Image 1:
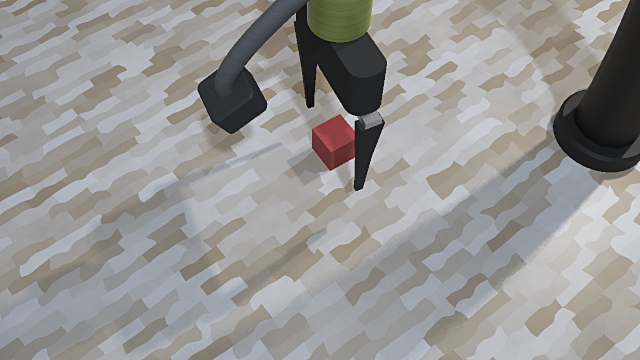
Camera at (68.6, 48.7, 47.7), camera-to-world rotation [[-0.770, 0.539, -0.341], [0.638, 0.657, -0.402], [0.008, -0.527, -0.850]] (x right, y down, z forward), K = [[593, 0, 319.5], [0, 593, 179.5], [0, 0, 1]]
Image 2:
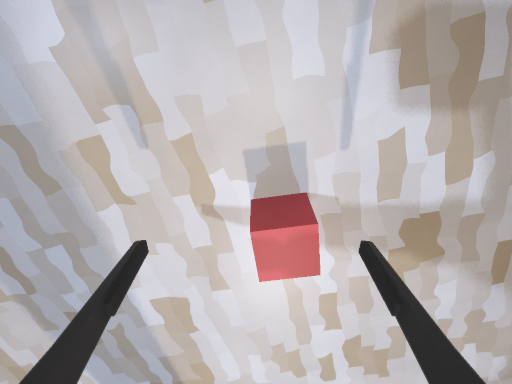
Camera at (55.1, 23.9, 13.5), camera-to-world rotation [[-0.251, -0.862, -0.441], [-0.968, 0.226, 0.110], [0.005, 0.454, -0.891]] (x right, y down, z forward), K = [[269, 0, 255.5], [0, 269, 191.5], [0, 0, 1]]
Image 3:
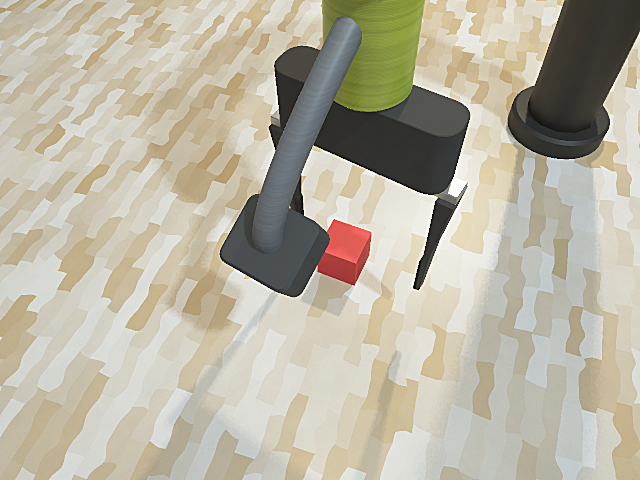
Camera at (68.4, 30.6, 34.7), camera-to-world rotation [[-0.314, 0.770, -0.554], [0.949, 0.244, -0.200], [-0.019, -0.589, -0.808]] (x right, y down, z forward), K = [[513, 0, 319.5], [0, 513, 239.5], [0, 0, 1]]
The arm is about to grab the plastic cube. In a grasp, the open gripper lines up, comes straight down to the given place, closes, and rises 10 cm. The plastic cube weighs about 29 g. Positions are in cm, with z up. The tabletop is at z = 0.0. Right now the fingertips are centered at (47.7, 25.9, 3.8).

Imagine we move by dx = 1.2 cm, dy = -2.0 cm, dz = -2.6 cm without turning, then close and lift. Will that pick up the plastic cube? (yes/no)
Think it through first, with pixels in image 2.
Open fingertips: (192, 187) and (378, 187)
Their height above the table: 1.2 cm
Way in: clear.
Between the pads: nothing. They close 0.5 cm to the side of it.
Answer: no
